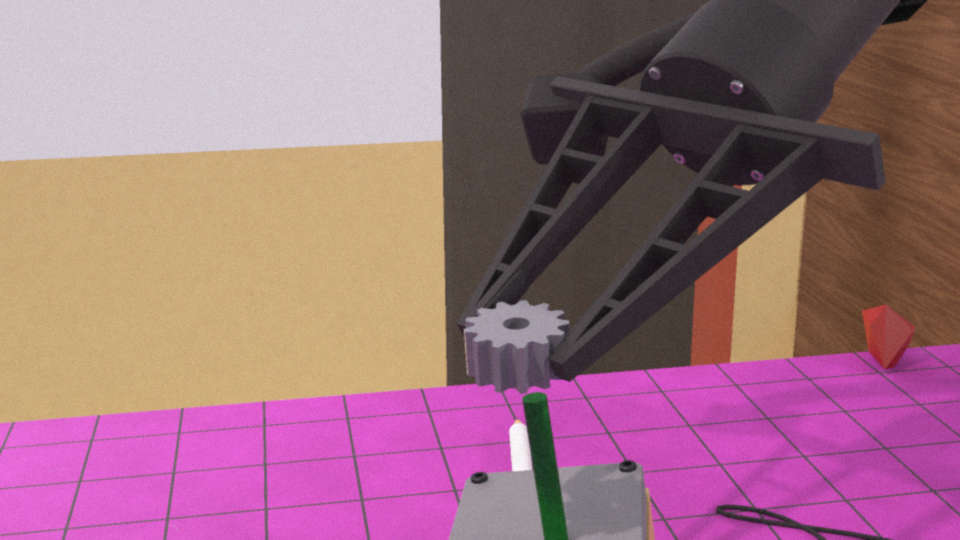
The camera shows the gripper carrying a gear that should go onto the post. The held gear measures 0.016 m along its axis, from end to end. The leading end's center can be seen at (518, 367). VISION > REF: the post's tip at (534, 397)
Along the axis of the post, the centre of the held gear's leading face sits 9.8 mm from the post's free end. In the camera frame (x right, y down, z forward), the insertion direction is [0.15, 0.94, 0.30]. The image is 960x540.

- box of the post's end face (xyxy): [521, 392, 547, 402]
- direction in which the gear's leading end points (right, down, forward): [0.06, 0.91, 0.41]
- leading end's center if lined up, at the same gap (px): (530, 369)
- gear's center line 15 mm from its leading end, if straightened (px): (511, 324)
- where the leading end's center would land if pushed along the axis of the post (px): (522, 395)

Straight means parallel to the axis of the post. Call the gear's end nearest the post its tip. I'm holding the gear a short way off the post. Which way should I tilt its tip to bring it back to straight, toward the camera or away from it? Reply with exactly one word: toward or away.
toward

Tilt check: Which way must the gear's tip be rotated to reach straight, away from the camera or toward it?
The tip must be rotated 7° toward the camera.

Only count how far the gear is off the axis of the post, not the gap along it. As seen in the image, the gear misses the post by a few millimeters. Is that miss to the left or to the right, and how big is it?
To the left, 3.6 mm

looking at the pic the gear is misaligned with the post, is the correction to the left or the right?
to the right

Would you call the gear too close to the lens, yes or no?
No

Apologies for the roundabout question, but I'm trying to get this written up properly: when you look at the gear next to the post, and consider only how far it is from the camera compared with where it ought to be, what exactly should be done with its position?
Move it closer to the camera
